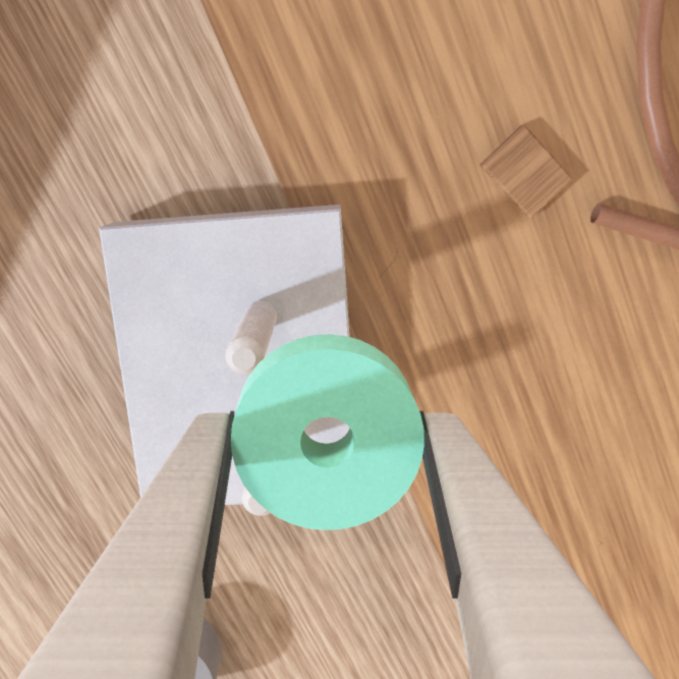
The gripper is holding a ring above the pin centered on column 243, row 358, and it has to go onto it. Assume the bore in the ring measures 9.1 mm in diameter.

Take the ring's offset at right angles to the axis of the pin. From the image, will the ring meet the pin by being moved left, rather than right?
Yes
